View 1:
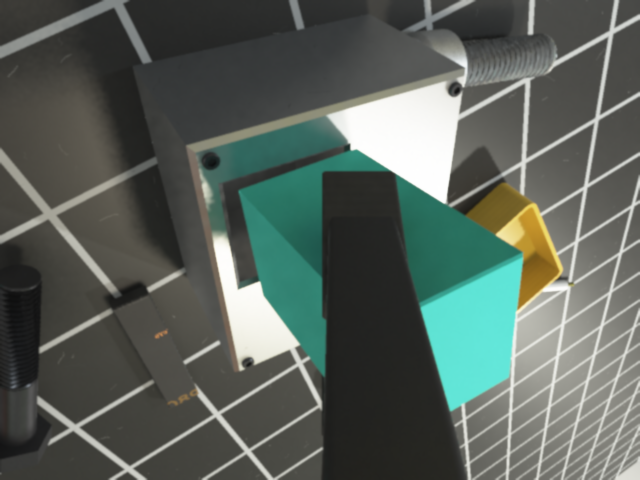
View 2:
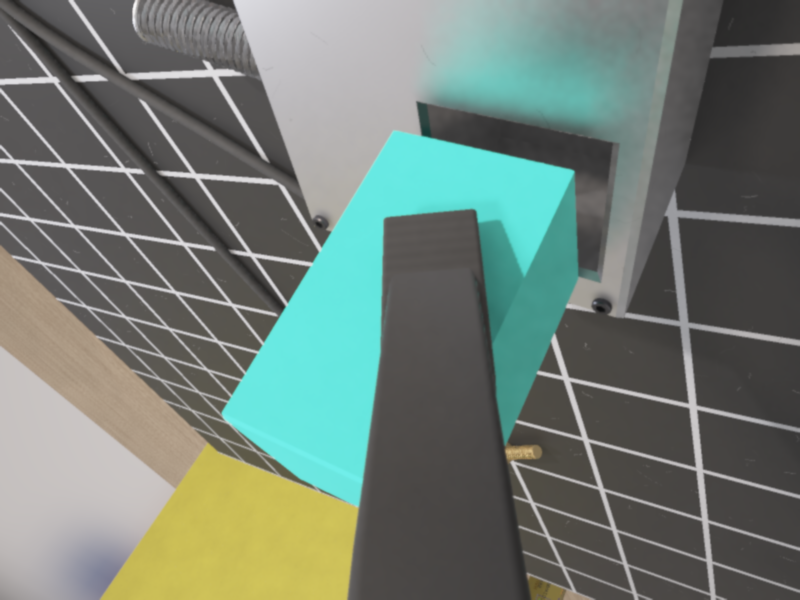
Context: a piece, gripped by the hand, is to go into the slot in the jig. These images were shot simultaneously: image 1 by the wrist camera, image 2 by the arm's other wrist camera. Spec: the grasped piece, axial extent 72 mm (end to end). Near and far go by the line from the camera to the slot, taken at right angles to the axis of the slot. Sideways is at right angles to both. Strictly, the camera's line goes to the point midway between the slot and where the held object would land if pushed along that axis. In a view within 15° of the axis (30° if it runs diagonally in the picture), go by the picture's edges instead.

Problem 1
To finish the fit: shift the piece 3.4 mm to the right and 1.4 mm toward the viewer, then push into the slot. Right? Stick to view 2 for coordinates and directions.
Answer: No. Swing the piece's tail end 7.8 degrees toward the viewer, pivoting on its tip. Then make that move, and guide it straight in.
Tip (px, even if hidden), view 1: (307, 222)
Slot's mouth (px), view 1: (292, 219)
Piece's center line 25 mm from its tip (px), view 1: (346, 259)
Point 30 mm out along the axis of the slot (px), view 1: (336, 274)
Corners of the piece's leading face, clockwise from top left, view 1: (240, 190), (353, 150), (362, 249), (263, 292)
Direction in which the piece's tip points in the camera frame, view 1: [-0.48, -0.45, 0.75]
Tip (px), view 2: (492, 206)
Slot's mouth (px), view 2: (513, 197)
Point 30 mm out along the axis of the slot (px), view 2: (461, 292)
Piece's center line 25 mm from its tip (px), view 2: (447, 294)
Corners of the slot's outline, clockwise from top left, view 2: (423, 108), (610, 148), (595, 277), (442, 233)
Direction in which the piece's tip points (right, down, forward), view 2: [0.45, -0.82, 0.36]
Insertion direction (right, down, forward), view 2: [0.45, -0.75, 0.48]
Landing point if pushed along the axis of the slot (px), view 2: (499, 193)
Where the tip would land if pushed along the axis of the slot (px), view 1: (301, 215)

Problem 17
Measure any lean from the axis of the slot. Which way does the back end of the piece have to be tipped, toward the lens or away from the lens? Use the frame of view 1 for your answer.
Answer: Away from the lens
